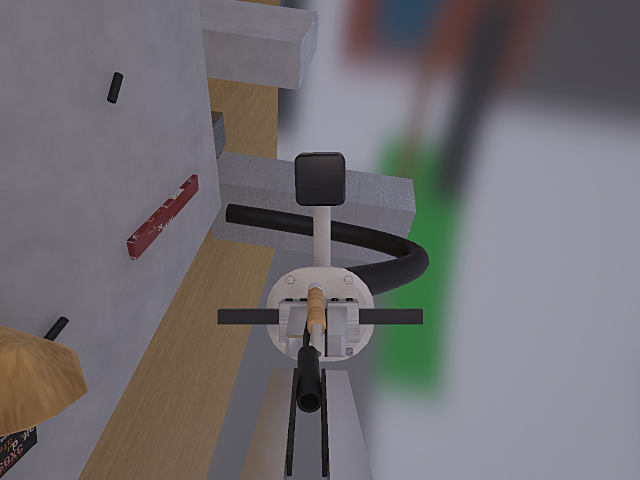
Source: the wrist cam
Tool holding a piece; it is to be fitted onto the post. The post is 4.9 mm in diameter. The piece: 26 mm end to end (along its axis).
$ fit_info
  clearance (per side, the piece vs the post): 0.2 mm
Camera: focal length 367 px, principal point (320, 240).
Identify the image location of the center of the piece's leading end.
(307, 354)
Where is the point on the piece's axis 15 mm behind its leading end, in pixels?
(308, 378)
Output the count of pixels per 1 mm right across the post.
2.8
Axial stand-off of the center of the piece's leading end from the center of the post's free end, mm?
0.2 mm
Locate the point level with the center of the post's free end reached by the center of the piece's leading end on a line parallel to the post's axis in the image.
(307, 353)
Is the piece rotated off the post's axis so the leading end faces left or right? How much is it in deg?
1° left
